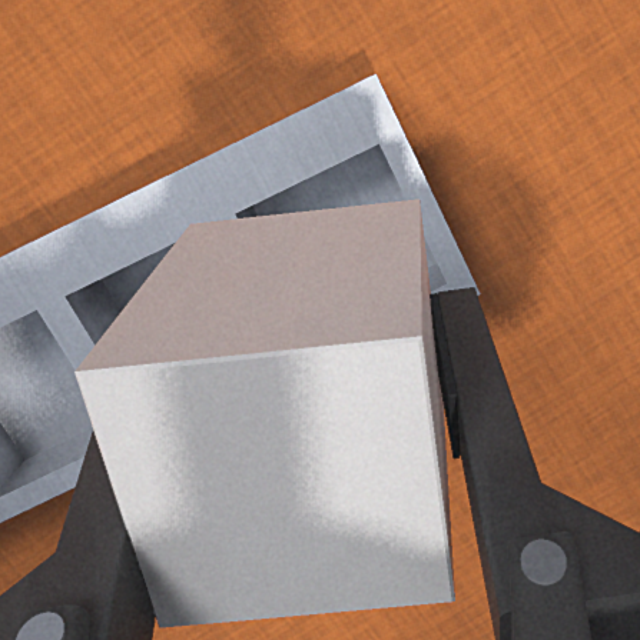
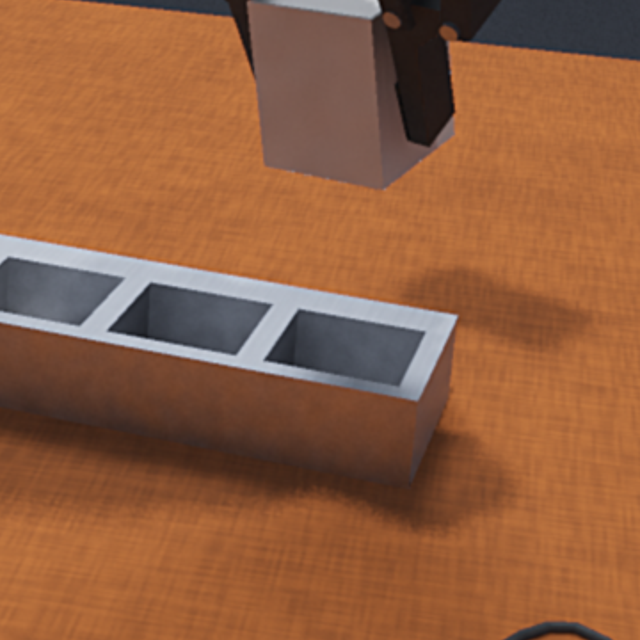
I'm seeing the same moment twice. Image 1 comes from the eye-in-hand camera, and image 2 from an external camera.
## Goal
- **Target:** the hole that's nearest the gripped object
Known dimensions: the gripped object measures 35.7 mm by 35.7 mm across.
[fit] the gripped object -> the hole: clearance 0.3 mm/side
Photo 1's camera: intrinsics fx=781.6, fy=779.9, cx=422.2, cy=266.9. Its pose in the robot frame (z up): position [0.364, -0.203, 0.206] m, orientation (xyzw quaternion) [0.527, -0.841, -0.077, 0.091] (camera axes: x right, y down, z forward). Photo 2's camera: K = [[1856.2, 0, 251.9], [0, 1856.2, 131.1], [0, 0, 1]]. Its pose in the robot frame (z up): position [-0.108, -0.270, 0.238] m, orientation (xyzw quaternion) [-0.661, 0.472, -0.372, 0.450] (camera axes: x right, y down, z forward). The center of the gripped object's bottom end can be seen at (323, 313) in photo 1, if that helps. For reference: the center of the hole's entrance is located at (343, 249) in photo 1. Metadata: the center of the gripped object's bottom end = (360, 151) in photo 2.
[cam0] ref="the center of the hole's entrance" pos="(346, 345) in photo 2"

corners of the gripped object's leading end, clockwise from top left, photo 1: (190, 223), (419, 198), (443, 395), (237, 416)
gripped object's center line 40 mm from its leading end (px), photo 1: (285, 467)
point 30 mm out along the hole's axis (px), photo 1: (339, 281)
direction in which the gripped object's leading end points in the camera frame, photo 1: [-0.01, -0.39, 0.92]
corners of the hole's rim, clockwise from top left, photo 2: (298, 308), (426, 331), (399, 386), (262, 361)
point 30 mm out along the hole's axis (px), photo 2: (356, 241)
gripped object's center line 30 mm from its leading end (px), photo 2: (351, 43)
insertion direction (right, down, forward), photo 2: [-0.07, 0.95, 0.32]
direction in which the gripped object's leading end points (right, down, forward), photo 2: [0.10, 0.91, 0.40]
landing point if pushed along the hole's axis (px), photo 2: (342, 343)
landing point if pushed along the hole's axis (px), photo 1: (335, 247)
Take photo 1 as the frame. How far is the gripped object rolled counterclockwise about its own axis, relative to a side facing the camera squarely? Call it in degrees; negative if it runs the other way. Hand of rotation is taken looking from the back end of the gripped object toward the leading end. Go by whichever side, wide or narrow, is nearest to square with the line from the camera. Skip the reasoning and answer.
21.4
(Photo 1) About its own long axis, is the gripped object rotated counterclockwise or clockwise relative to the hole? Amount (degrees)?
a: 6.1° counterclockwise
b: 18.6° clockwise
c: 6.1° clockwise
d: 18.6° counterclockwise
b
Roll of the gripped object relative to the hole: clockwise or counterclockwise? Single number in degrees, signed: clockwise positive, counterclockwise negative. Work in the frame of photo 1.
18.6
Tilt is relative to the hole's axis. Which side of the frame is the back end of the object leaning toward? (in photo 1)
Left
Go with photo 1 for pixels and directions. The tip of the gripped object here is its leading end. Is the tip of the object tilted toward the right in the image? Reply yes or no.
yes
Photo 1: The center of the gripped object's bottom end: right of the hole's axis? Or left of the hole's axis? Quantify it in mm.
left, 2 mm
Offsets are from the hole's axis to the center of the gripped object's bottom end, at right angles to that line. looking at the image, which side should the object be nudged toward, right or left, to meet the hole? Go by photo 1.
right
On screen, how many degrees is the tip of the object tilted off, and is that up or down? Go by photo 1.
9.9°, up
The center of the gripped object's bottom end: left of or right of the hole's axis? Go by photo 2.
left
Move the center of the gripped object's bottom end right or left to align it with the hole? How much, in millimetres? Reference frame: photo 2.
right, 1 mm
